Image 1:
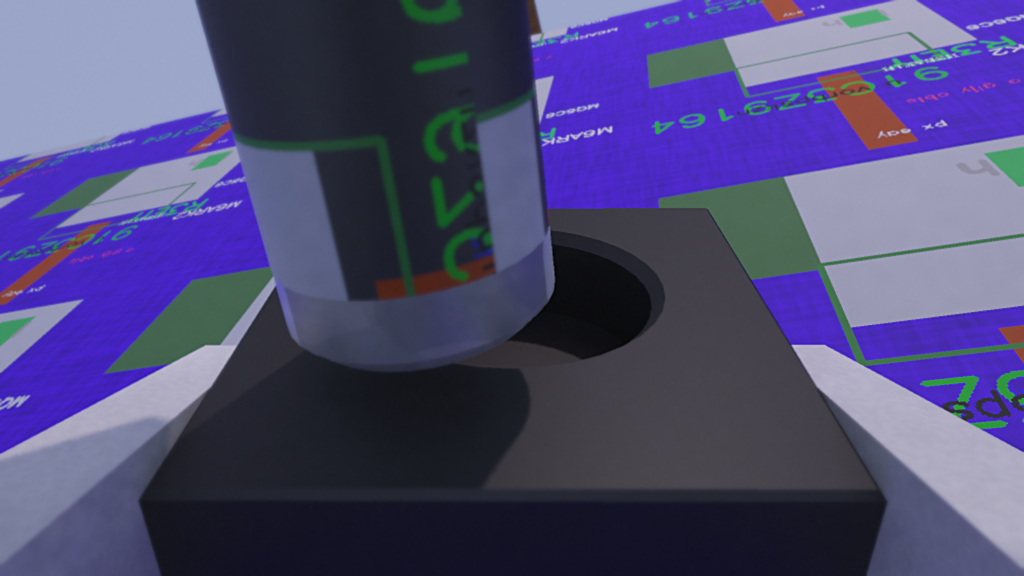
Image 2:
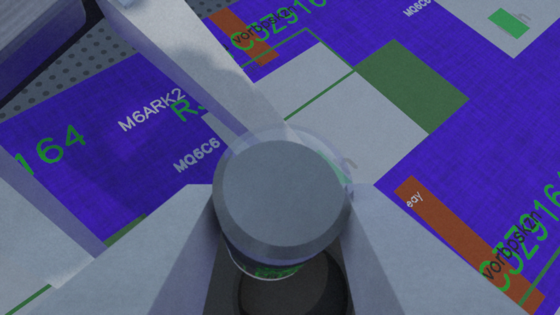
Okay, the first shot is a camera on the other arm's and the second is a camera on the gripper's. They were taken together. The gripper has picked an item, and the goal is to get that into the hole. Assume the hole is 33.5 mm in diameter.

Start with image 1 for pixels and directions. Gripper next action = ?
Tilt the item's back end 6.1° to the right, pivoting on its leading end. Move the item 9.5 mm to the right and 15.6 mm further from the camera. Then slide it straight in.
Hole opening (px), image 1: (512, 285)
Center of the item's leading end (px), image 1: (425, 310)
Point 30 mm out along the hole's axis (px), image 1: (510, 25)
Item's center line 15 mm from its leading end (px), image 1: (398, 164)
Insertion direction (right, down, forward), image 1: [0.01, 0.89, 0.45]
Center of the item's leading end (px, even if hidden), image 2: (269, 235)
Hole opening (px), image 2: (292, 295)
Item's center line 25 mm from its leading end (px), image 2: (274, 218)
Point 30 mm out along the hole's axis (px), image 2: (295, 300)
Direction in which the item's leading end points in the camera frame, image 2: [-0.07, 0.35, 0.93]
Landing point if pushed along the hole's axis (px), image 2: (270, 237)
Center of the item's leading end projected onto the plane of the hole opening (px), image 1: (428, 358)

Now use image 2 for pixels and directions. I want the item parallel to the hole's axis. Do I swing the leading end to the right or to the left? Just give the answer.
Right

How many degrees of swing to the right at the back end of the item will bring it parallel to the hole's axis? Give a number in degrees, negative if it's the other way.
-4.6
